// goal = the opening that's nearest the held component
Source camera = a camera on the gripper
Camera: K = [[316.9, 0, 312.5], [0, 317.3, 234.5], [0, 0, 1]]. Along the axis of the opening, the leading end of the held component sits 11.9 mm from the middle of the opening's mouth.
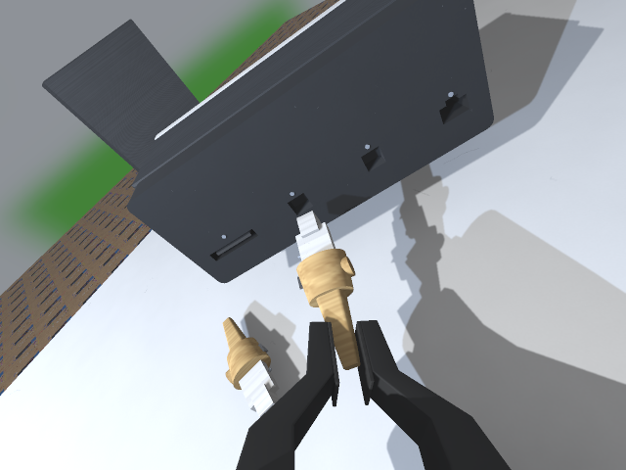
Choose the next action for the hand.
Tilt the held component's tail end 14 degrees nearer to the camera, pivoting on its leading end. Twist it 3 degrees anticlockwise, as seen from its tail end. Move the held component 1.4 mm to the left and 0.6 mm nearer to the camera. Then push it straight in.

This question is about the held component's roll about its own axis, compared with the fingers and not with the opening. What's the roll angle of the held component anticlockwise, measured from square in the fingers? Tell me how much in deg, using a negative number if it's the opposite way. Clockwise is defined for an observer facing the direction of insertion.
28

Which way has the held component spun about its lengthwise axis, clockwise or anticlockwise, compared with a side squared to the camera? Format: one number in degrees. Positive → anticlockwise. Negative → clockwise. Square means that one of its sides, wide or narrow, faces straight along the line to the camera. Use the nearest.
14

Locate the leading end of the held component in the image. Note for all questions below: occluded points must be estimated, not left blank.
[308, 218]

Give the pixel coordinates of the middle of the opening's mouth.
[300, 204]

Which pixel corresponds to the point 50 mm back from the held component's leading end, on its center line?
[339, 324]

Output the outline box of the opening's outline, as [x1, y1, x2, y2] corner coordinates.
[287, 192, 313, 215]

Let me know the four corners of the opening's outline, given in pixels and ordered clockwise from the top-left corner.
[287, 202], [303, 192], [313, 206], [297, 215]

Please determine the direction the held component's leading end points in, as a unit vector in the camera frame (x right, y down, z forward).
[-0.23, -0.77, 0.60]

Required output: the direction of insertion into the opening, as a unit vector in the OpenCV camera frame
[-0.19, -0.61, 0.77]

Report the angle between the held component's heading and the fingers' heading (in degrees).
21 degrees

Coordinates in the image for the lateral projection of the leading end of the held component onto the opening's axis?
[304, 218]

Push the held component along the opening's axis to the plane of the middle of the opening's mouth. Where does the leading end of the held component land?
[303, 204]

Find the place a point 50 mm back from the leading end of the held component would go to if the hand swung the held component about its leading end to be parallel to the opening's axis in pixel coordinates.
[335, 306]
